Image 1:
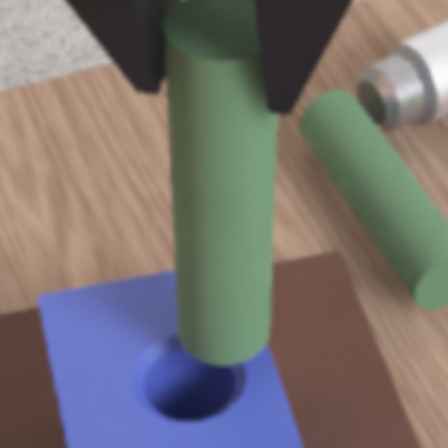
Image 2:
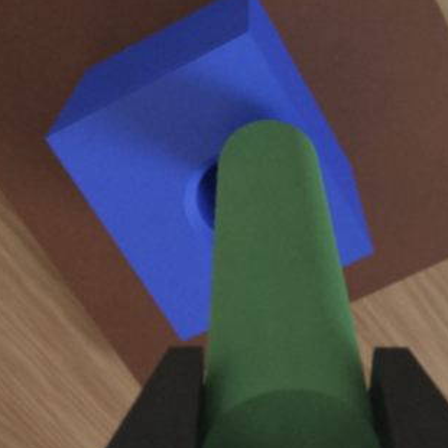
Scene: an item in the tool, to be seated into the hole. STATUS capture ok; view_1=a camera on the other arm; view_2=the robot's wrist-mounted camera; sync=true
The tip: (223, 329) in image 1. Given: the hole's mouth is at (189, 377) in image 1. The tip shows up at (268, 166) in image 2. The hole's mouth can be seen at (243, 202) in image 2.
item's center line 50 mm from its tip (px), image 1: (222, 121)
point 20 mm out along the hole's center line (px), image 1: (184, 305)
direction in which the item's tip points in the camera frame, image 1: [0.02, 0.61, 0.79]
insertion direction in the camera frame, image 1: [0.03, 0.61, 0.79]
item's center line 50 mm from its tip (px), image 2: (282, 345)
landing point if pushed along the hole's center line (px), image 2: (267, 156)
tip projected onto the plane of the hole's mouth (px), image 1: (224, 344)
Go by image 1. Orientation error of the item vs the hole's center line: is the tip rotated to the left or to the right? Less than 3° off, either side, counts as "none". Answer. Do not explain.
none
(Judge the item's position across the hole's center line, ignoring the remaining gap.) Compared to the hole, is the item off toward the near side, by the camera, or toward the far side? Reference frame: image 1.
Toward the far side, 7.7 mm.
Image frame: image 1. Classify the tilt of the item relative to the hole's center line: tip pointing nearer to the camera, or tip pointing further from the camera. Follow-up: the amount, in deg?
0°
